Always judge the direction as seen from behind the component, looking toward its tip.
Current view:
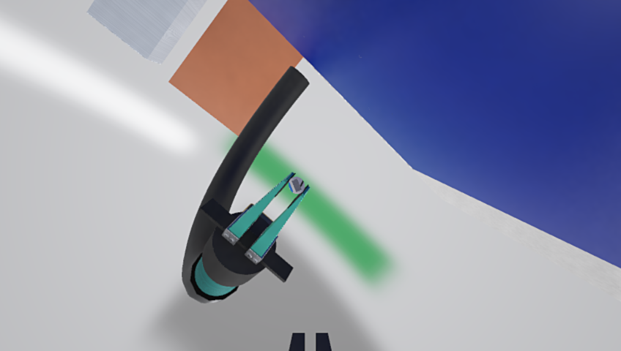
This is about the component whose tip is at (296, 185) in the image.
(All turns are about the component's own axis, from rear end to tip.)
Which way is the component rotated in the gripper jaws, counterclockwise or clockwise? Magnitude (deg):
26° counterclockwise
